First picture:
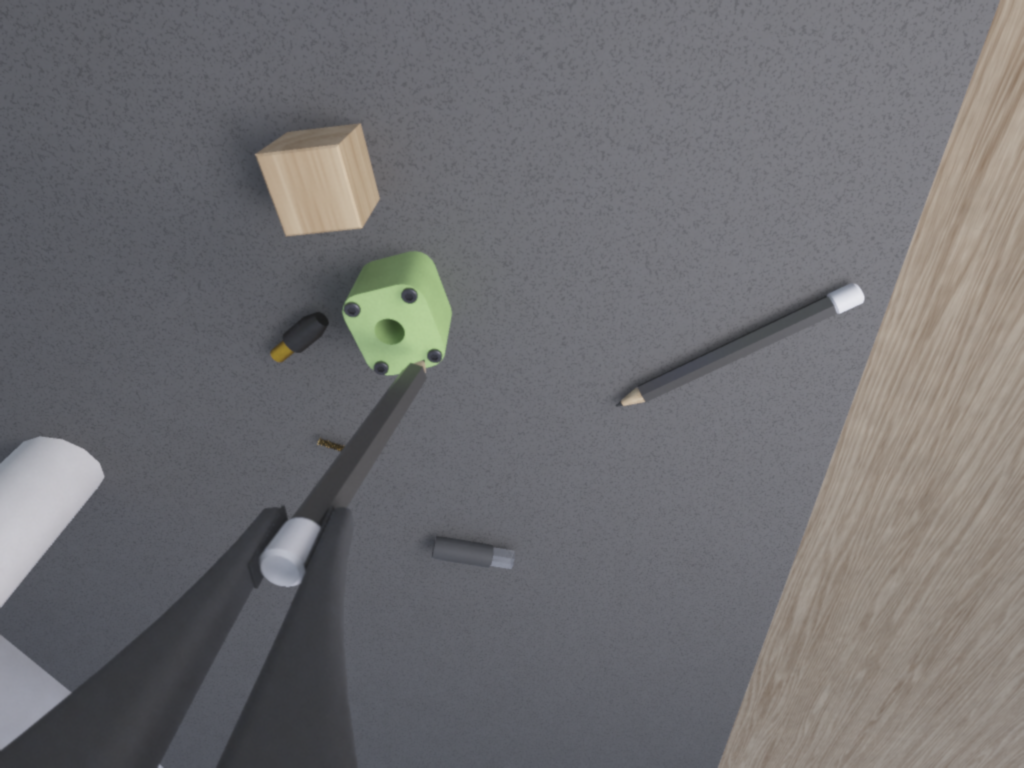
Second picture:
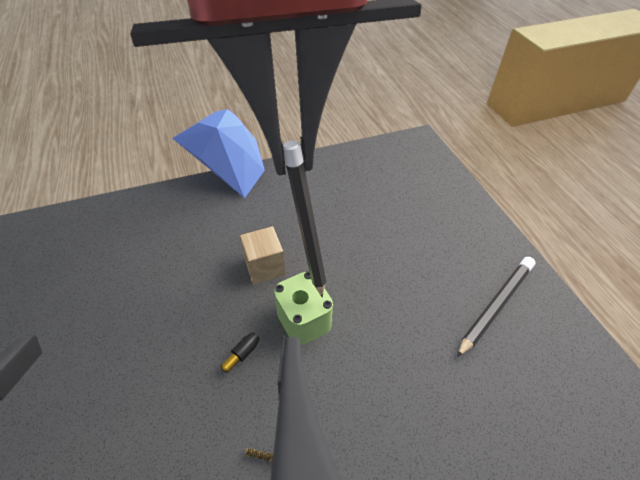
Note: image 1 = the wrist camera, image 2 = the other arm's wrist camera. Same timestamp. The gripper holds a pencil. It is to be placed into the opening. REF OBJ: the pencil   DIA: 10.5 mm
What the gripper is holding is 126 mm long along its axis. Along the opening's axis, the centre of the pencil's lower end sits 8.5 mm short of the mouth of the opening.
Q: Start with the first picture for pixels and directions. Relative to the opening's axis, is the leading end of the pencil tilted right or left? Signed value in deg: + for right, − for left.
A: 10
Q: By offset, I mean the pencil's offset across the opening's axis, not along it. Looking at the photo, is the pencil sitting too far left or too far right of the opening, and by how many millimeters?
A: Too far right, 17.1 mm
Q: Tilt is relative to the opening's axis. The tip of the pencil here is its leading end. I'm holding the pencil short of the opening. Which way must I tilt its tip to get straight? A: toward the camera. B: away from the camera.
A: A
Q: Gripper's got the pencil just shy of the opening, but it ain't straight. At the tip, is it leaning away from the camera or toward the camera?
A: Away
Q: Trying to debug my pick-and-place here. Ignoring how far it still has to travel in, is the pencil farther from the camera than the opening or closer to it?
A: Farther
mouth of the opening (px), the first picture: [389, 331]
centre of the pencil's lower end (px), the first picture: [423, 360]
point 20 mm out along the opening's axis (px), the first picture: [380, 357]
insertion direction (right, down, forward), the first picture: [0.00, -0.60, 0.80]
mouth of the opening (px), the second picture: [300, 297]
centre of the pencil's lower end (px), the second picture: [322, 297]
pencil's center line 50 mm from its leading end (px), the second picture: [311, 246]
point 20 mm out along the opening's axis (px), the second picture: [299, 282]
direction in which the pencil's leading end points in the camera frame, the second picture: [0.14, 0.77, 0.62]
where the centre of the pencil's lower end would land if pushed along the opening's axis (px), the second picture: [322, 303]
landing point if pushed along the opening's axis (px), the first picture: [426, 349]
